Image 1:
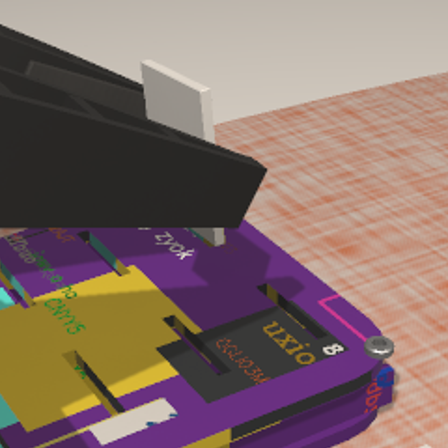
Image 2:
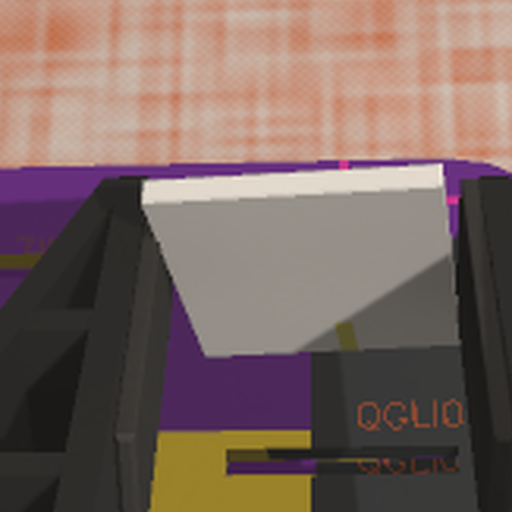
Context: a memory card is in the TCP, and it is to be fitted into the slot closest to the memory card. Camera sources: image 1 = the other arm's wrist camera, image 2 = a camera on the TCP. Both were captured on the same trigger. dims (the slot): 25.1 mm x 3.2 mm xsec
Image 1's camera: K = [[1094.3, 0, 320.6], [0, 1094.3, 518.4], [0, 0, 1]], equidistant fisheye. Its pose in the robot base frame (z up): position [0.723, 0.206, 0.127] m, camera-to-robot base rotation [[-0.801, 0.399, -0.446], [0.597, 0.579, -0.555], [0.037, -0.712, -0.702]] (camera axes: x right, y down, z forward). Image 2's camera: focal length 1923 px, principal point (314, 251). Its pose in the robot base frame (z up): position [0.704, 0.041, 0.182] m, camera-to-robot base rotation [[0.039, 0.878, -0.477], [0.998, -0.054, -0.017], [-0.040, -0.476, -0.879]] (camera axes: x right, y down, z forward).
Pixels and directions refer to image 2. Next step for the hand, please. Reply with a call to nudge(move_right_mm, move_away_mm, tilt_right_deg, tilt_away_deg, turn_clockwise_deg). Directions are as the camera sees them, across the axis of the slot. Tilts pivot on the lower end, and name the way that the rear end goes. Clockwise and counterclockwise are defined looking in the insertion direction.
nudge(0.1, 0.0, 4, 2, 0)

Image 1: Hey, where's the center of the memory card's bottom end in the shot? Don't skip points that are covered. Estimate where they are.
(190, 223)

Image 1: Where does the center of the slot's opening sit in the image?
(195, 343)

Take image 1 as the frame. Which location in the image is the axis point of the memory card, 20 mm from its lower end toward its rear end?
(180, 132)

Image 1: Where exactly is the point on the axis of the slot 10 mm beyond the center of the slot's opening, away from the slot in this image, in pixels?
(193, 305)

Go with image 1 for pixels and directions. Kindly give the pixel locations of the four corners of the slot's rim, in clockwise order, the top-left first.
(161, 318), (174, 314), (231, 371), (218, 375)

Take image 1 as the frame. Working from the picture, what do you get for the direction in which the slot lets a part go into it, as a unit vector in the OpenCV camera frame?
[-0.04, 0.71, 0.70]

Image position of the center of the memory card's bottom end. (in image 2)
(332, 341)

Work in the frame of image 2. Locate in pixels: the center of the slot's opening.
(342, 460)

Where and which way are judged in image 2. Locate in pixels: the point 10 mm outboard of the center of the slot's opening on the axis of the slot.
(339, 423)

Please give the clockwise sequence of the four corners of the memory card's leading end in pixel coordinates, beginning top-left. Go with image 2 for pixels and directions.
(206, 337), (459, 325), (460, 345), (205, 357)

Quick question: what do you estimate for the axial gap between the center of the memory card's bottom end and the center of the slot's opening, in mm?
29.5

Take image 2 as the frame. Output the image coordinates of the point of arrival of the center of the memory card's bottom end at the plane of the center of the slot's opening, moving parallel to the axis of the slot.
(341, 460)

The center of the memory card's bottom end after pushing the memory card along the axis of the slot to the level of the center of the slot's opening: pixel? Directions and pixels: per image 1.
(195, 343)

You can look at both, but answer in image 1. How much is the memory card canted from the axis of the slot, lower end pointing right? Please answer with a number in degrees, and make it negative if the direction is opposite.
+4

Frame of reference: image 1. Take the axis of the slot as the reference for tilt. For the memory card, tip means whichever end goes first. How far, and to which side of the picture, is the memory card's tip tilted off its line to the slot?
4° to the right
